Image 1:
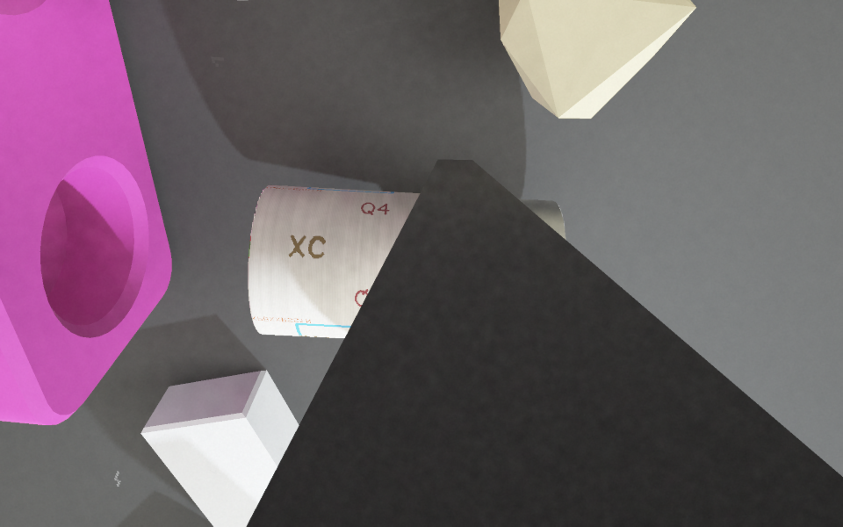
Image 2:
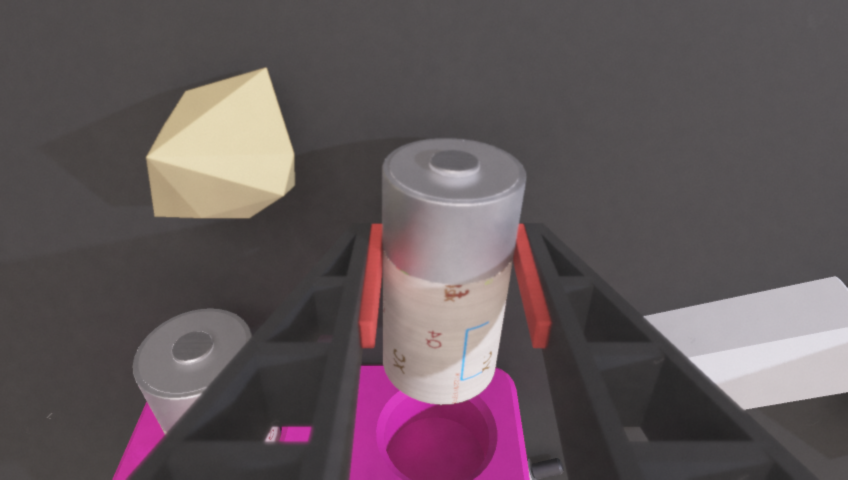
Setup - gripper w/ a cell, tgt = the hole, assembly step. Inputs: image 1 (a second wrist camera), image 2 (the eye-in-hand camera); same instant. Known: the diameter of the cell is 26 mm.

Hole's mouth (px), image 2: (436, 430)
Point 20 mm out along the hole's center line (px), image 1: (210, 255)
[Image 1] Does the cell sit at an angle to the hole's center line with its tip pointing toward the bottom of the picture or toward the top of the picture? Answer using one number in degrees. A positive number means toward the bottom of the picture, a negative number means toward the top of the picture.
1.2
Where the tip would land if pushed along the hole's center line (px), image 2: (436, 430)
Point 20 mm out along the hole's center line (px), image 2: (438, 385)
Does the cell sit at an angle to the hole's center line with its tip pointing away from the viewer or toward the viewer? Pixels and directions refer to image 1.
Toward
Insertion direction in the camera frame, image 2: [0.00, 0.77, 0.64]
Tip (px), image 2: (438, 359)
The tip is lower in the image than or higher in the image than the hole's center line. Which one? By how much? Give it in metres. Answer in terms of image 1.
0.0000 m
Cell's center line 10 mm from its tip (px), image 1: (323, 262)
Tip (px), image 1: (265, 259)
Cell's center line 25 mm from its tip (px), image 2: (445, 275)
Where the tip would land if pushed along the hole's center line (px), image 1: (102, 247)
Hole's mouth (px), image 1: (102, 247)
